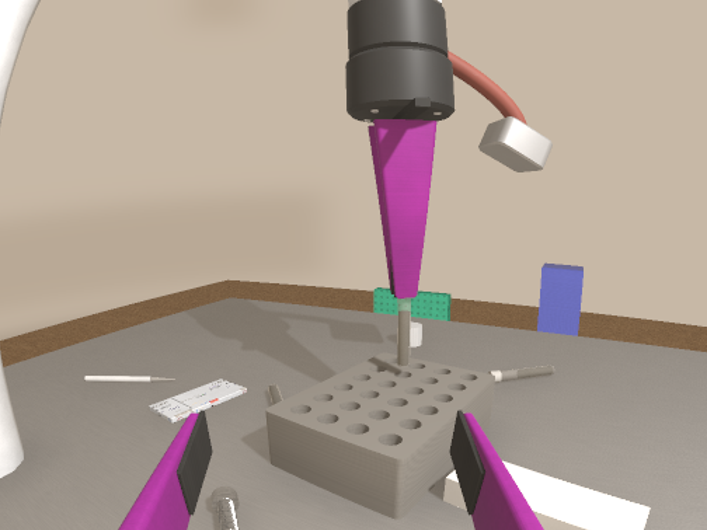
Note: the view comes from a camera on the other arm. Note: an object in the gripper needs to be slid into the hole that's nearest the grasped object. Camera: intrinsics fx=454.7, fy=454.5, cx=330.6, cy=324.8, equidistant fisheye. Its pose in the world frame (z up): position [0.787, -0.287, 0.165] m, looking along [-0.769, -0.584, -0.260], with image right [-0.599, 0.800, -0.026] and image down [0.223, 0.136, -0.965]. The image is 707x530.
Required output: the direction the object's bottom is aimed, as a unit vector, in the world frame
[0.00, 0.00, -1.00]
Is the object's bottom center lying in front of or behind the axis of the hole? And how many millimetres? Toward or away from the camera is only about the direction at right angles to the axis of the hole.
Can't tell exactly from this view: somewhere between 5 mm in front and 8 mm behind. I'd look again from closer, or from another side.
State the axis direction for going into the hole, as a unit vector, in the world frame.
[0.00, 0.00, -1.00]
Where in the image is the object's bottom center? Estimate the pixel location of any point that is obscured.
(403, 365)
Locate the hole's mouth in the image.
(402, 374)
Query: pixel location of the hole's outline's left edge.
(393, 374)
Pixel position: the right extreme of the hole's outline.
(411, 374)
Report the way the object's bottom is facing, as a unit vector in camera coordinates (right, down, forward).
[0.02, 0.97, 0.26]
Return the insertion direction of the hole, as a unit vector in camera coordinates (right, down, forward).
[0.03, 0.97, 0.26]
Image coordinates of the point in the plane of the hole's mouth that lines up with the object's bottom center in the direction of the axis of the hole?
(402, 374)
